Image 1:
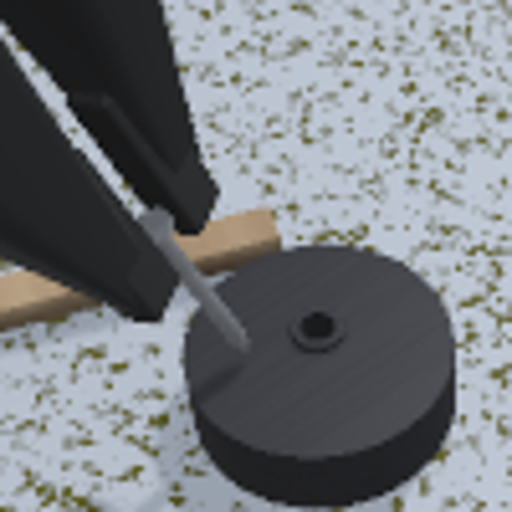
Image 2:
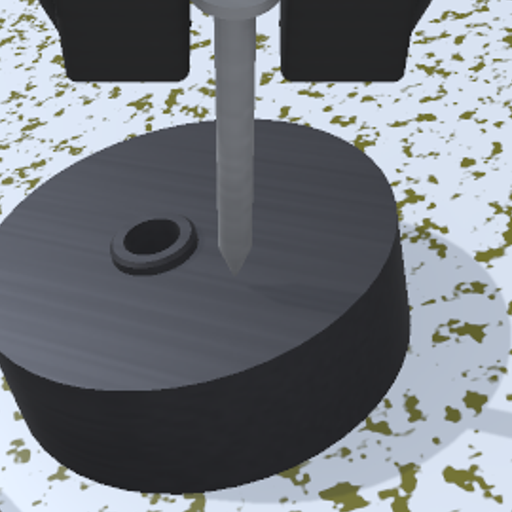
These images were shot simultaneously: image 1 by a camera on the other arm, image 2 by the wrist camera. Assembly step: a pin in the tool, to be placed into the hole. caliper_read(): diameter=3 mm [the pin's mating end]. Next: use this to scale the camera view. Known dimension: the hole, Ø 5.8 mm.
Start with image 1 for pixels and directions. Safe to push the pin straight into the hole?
Not yet. Swing the pin's upper end 18° right and 2° to the far side, pivoting on its leading end. Shift the pin 11.1 mm right and 3.4 mm to the far side. Then push it straight in.
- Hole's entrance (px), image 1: (317, 326)
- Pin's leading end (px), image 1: (248, 352)
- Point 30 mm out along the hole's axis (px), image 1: (302, 194)
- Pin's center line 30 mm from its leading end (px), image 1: (163, 242)
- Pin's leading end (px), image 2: (235, 273)
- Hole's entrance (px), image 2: (151, 236)
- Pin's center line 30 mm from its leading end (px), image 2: (235, 20)
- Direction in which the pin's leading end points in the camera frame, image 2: [0.00, 0.57, 0.82]
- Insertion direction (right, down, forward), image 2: [0.19, 0.75, 0.64]
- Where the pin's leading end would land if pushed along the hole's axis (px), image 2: (235, 275)
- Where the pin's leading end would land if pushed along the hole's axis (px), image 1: (249, 353)
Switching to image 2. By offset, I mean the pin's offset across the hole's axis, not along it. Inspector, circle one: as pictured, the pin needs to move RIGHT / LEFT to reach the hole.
Left
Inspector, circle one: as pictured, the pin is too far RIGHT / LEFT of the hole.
Right
